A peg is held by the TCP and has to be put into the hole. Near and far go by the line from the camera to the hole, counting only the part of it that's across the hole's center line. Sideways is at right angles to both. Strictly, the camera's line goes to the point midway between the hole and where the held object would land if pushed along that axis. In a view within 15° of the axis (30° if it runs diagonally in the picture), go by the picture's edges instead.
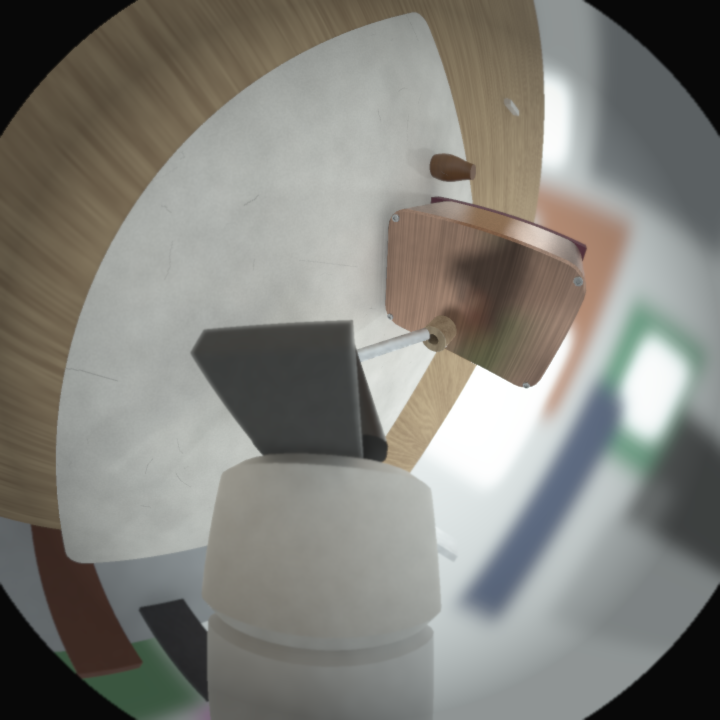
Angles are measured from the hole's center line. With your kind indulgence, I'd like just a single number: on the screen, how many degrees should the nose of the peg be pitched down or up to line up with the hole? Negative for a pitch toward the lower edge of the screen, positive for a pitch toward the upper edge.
+22°
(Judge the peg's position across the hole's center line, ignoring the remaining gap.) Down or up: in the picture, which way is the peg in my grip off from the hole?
up
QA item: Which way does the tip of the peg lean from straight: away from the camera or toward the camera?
The tip leans 14° toward the camera.
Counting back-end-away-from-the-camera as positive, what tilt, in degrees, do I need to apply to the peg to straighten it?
-14 degrees
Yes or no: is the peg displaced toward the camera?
Yes
